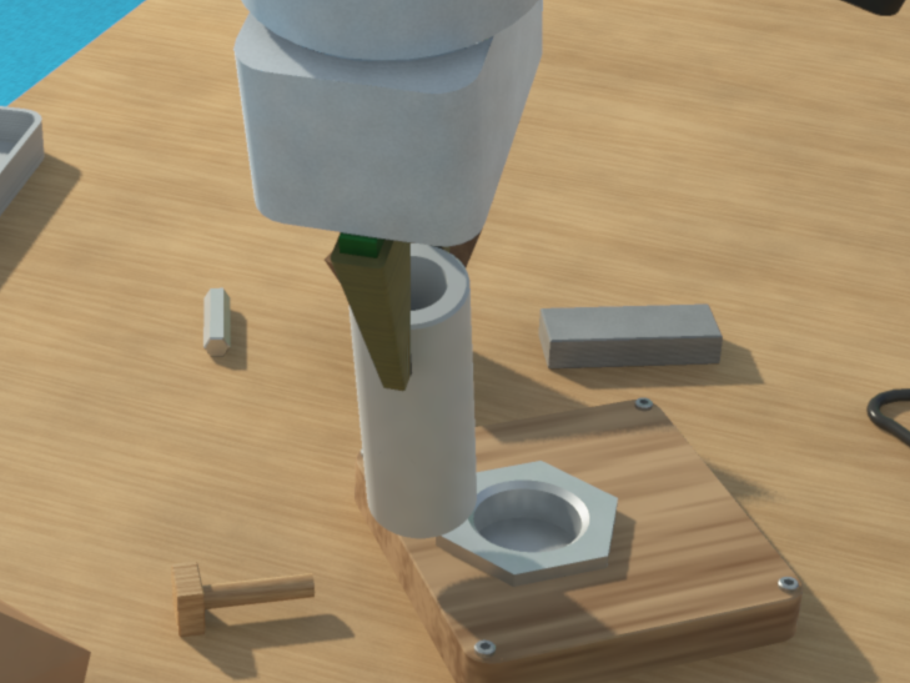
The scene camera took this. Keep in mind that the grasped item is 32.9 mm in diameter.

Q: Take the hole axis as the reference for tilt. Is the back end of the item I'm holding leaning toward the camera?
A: Yes.
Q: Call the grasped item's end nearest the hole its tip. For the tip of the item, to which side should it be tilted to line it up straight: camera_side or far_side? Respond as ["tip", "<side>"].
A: ["tip", "camera_side"]
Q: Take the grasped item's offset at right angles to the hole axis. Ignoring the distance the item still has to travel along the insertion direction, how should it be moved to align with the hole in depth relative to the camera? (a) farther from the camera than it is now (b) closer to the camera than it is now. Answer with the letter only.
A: a
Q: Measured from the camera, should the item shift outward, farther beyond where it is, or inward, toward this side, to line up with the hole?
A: Outward
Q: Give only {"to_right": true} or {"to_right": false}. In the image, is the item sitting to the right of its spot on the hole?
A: {"to_right": false}
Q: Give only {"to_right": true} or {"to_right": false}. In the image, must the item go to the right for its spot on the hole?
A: {"to_right": true}
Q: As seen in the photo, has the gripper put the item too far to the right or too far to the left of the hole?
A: It has put it too far to the left.
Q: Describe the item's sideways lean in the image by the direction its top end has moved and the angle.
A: Left, 3°
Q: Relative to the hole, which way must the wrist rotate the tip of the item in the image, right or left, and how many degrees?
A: Left, 3 degrees
